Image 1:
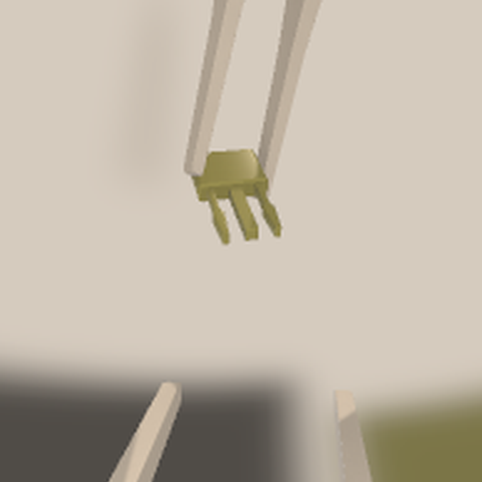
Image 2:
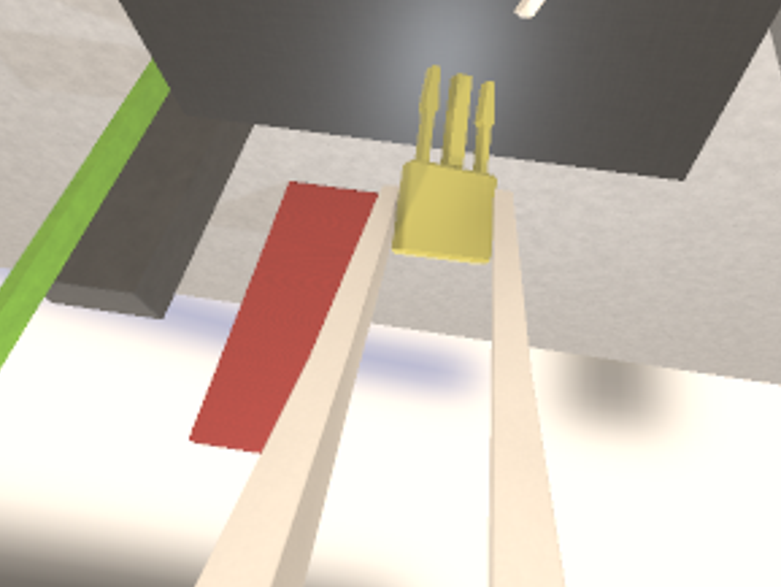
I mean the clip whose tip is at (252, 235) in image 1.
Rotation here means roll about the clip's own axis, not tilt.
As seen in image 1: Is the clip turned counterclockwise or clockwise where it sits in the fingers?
counterclockwise
